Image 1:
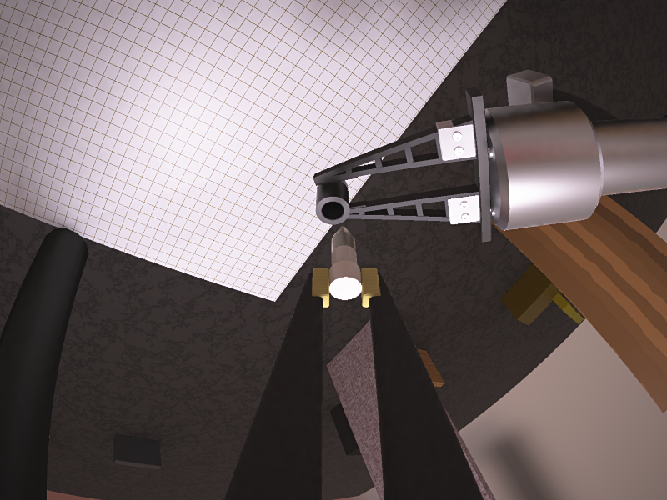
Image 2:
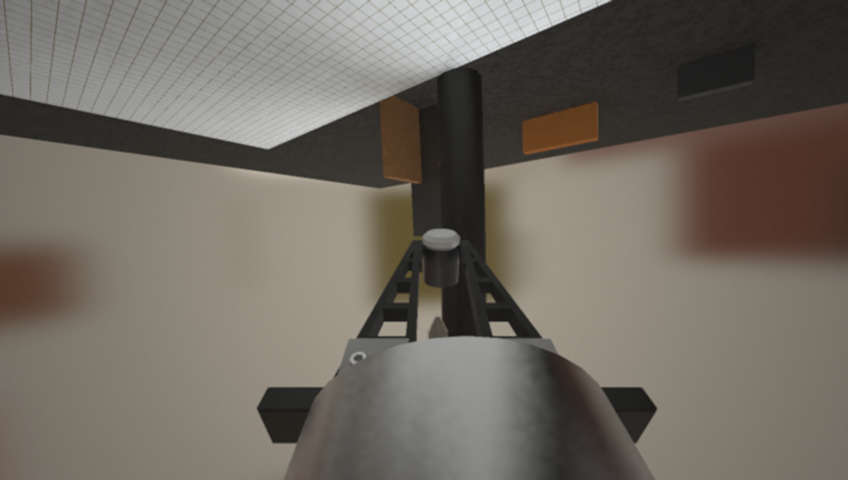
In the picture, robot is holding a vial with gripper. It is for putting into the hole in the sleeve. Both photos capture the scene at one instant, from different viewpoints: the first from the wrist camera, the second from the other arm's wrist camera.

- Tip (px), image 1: [342, 228]
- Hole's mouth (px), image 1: [332, 210]
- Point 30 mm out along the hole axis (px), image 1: [333, 249]
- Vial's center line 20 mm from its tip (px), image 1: [344, 257]
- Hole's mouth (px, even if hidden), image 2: [440, 279]
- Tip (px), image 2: [437, 316]
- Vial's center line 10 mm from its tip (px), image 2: [437, 333]
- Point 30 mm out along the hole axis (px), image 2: [439, 330]
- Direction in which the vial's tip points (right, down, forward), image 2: [0.00, -0.94, -0.35]
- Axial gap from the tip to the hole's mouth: 0.0180 m
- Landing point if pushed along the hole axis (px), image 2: [438, 284]
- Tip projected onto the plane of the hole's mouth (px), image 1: [341, 206]

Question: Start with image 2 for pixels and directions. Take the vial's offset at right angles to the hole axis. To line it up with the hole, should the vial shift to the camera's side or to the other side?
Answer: the other side

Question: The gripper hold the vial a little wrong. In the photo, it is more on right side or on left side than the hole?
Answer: Left side

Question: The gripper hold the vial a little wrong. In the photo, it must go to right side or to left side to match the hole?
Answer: Right side
